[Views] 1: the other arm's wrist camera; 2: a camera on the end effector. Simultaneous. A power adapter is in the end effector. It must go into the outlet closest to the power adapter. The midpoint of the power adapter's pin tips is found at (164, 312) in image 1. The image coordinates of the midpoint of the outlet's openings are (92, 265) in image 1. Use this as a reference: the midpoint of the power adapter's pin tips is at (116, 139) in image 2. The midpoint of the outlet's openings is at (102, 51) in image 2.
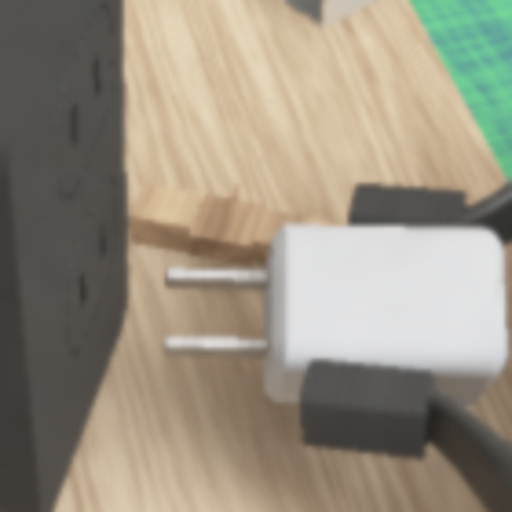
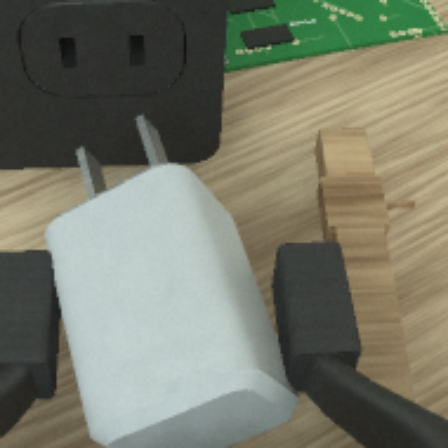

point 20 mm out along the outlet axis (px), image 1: (205, 285)
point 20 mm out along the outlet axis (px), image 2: (99, 133)
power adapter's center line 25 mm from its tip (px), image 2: (149, 251)
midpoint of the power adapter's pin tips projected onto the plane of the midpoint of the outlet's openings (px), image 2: (117, 91)
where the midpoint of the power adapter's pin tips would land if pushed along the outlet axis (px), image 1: (98, 300)
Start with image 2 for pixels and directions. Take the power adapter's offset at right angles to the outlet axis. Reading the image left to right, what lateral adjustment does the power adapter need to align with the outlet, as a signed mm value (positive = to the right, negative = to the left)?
-3.1 mm
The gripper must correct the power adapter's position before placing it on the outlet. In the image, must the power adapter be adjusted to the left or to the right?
To the left
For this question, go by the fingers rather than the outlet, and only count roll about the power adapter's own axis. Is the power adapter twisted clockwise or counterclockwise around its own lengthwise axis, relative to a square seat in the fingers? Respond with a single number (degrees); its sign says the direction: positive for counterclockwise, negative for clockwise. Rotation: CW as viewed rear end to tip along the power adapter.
25
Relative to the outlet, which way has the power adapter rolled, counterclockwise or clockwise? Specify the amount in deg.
25° counterclockwise
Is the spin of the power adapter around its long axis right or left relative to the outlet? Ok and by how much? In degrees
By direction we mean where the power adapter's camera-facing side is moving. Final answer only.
25° left
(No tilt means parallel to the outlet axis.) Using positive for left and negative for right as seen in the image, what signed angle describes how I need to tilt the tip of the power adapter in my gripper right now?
-13°
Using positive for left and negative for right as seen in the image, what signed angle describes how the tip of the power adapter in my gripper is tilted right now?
13°
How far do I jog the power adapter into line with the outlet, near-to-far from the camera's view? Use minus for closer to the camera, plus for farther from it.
-10.5 mm
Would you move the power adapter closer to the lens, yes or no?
Yes
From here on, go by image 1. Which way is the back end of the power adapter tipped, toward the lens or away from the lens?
Away from the lens
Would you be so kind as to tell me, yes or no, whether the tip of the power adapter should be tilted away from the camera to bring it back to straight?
Yes
